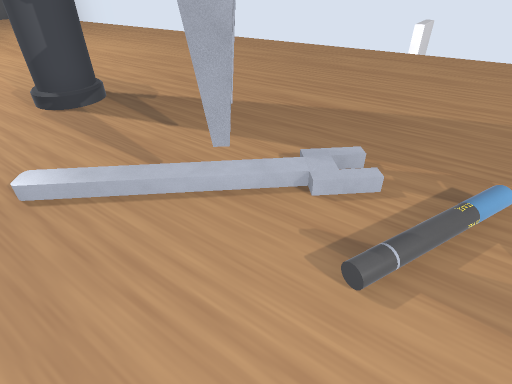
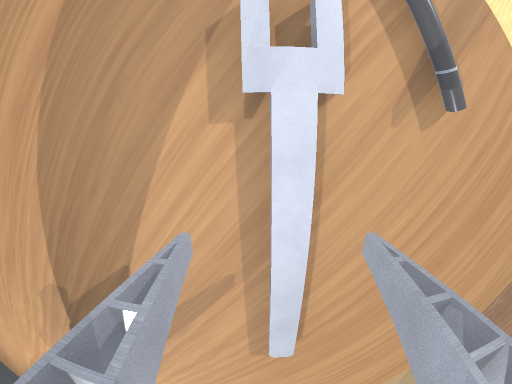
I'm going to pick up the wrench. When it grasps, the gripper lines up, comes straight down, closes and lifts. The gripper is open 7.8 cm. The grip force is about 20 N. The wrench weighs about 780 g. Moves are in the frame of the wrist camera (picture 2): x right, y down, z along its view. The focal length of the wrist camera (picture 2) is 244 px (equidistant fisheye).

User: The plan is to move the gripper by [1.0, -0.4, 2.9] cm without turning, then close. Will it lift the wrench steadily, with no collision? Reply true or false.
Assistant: false
